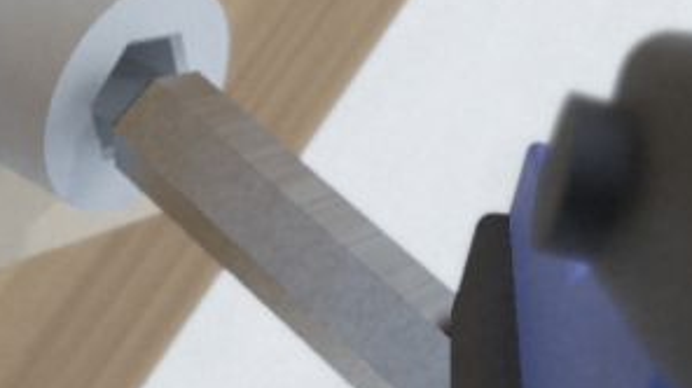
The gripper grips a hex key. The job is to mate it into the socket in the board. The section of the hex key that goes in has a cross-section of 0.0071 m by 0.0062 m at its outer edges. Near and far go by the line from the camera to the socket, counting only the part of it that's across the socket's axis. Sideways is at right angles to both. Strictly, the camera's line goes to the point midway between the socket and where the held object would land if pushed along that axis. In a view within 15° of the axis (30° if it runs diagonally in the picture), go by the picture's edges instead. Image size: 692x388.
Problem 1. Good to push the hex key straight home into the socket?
Not yet. Tilt the hex key's rear end 12° toward the top of the picture and 7° to the near side, pivoting on its leading end. Move the hex key 0.7 mm toward the top of the picture and 1.1 mm to the far side. Then push it straight in.

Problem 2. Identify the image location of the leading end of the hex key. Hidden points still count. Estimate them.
(151, 113)

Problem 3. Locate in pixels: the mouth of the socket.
(142, 95)

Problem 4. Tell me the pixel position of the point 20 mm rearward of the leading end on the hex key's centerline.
(403, 339)

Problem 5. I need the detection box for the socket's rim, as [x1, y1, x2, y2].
[97, 41, 184, 151]

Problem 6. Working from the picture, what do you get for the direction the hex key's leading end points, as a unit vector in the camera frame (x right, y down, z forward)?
[-0.74, -0.54, 0.39]

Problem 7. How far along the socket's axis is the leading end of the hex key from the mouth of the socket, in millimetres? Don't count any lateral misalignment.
2.0 mm

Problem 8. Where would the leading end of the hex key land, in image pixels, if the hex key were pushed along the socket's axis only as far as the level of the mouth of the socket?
(126, 100)

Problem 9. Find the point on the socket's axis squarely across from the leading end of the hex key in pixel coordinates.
(167, 108)
